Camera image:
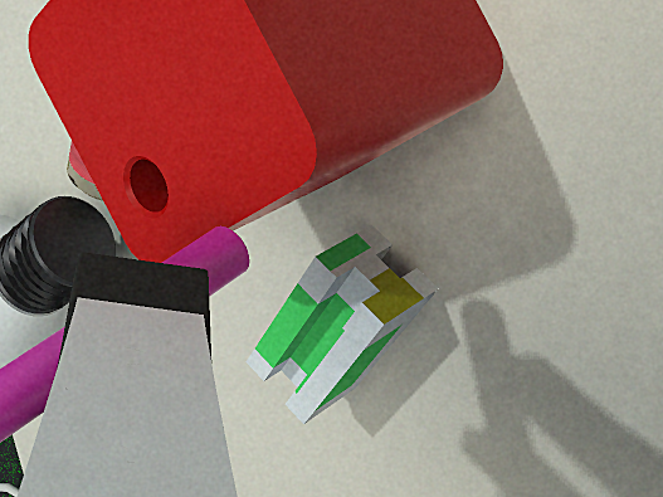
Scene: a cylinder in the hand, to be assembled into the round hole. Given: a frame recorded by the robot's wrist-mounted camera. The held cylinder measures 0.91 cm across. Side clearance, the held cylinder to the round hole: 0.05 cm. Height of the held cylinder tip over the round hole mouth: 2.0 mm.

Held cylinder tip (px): (231, 248)
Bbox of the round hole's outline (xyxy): [126, 160, 164, 213]
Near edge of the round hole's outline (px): (161, 178)
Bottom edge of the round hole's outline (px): (156, 212)
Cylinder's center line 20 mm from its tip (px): (145, 307)
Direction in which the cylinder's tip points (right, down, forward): [0.75, -0.50, 0.43]
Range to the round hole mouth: 18.3 cm
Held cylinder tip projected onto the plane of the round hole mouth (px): (239, 244)
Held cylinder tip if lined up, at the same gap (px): (137, 190)
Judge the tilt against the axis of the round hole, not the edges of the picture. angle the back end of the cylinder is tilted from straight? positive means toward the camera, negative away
-7.7°
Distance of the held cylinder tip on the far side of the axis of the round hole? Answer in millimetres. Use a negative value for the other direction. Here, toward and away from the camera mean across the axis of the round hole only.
-16.7
